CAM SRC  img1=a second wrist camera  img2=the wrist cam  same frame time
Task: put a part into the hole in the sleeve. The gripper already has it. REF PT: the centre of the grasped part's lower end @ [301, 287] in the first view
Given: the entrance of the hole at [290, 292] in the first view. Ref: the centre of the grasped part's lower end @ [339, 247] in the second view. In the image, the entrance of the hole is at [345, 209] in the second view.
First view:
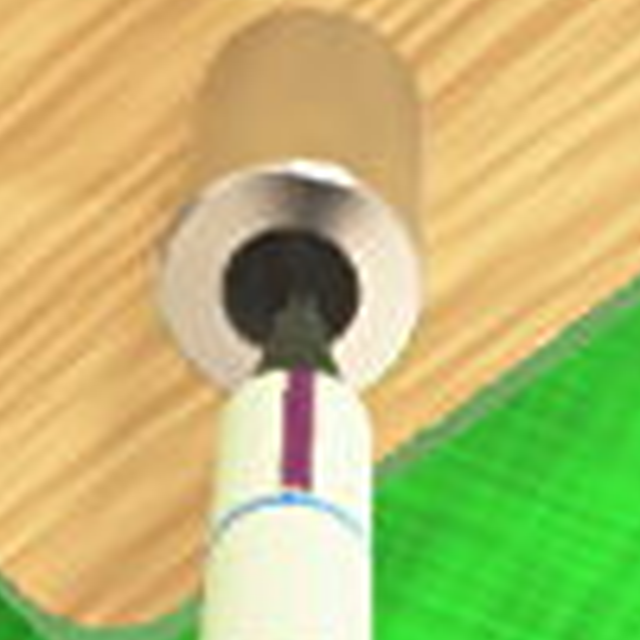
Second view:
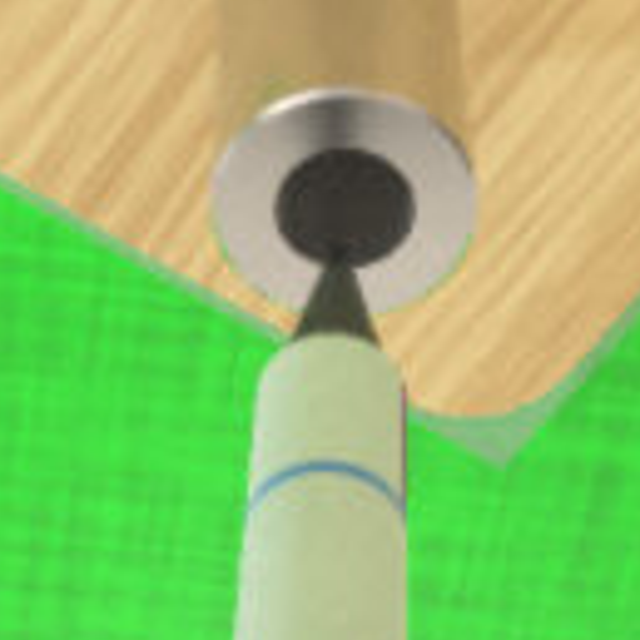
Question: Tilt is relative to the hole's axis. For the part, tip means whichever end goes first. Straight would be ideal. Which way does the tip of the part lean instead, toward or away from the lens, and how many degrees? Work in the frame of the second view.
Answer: Away from the lens, 4°

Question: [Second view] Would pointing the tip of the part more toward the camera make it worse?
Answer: No

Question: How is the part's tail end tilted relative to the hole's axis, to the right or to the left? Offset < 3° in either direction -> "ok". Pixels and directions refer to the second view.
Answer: ok

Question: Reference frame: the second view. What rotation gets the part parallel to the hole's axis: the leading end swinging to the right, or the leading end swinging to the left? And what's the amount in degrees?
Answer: left, 2°

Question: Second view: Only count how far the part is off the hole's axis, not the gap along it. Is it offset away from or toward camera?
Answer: Away

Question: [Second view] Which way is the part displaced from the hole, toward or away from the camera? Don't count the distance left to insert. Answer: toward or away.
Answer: away
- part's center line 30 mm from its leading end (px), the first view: [290, 525]
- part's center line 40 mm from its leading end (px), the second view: [323, 590]
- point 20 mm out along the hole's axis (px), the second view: [350, 375]
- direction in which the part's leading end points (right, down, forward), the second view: [-0.01, -0.54, 0.84]
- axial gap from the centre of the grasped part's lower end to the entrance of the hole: 2 mm
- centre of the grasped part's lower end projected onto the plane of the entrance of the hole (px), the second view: [338, 229]
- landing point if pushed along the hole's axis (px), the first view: [302, 273]

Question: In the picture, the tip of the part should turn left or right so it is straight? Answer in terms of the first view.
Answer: right
